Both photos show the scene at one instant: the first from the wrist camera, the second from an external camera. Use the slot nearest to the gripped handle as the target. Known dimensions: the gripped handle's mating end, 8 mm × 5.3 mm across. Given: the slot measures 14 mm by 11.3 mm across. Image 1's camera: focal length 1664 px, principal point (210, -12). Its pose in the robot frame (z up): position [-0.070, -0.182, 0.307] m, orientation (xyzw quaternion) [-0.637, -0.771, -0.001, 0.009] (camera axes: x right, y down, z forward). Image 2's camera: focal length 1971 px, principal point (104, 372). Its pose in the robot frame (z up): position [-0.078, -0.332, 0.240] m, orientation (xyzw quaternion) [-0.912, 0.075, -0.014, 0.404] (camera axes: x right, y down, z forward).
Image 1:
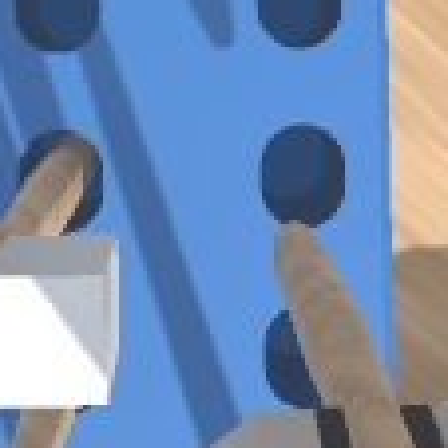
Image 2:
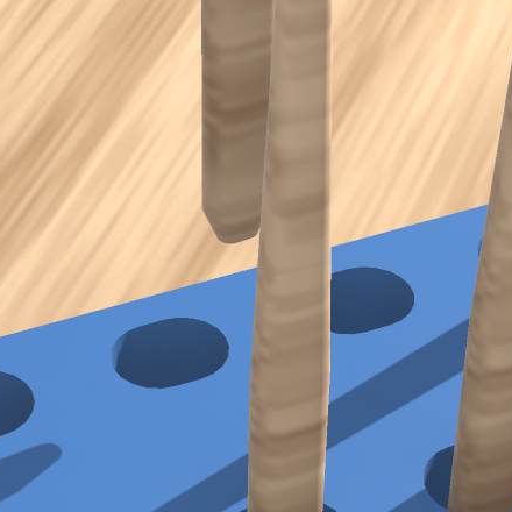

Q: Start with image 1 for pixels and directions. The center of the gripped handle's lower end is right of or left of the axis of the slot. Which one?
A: left
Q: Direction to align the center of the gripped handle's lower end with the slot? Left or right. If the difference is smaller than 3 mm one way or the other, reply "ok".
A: ok
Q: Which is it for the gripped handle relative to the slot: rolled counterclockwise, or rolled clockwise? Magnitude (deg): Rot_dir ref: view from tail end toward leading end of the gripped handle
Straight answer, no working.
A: 4 degrees counterclockwise
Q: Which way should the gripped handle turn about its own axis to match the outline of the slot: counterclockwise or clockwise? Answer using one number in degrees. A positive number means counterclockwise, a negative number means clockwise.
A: -4
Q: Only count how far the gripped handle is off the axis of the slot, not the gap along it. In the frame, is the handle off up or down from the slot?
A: down
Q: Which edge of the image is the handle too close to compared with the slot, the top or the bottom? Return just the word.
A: bottom
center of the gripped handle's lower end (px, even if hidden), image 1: (293, 250)
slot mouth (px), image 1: (302, 176)
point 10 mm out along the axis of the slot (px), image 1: (308, 184)
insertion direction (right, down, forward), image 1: [-0.02, 0.01, 1.00]
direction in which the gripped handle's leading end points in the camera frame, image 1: [-0.02, 0.01, 1.00]
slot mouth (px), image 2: (169, 352)
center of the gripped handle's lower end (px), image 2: (237, 232)
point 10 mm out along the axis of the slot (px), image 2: (168, 286)
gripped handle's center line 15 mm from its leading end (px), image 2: (238, 120)
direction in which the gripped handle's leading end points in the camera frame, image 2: [0.04, 0.74, 0.67]
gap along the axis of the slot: 17.3 mm
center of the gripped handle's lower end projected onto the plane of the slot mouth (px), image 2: (235, 349)
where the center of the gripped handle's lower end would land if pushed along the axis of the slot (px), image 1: (285, 231)
